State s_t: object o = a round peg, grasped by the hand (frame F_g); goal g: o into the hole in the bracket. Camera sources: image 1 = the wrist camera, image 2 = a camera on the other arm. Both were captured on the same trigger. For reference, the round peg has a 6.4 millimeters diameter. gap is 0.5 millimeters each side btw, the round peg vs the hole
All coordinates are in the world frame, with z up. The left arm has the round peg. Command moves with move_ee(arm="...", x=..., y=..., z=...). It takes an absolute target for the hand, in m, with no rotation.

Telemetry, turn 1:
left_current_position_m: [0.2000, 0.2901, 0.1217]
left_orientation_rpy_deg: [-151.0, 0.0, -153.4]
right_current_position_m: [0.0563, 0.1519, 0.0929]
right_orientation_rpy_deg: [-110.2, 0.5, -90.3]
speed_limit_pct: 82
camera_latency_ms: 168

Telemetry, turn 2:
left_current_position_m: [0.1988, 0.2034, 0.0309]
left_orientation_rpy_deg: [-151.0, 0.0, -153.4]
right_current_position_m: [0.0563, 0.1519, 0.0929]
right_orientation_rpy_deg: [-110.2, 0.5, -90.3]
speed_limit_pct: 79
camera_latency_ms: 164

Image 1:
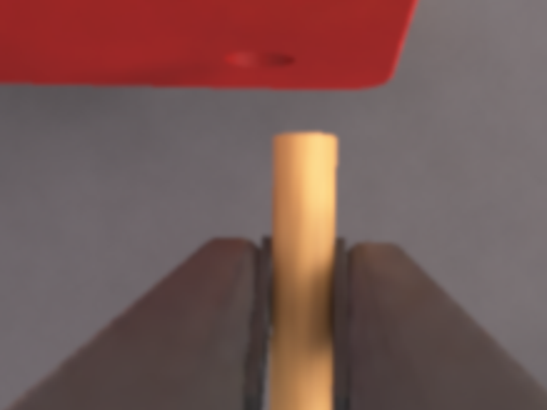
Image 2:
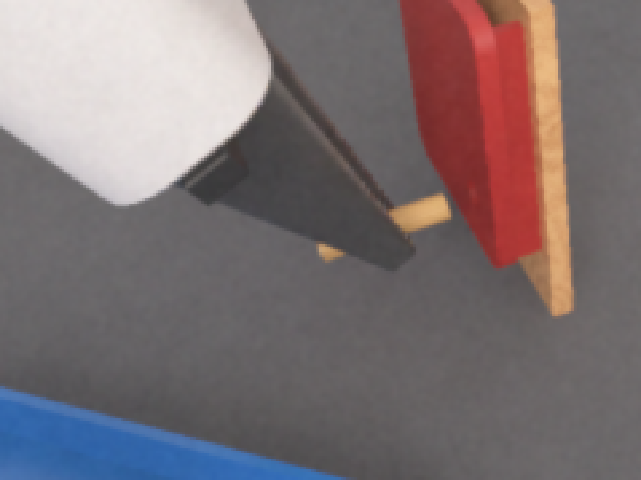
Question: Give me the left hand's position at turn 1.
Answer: [0.2000, 0.2901, 0.1217]
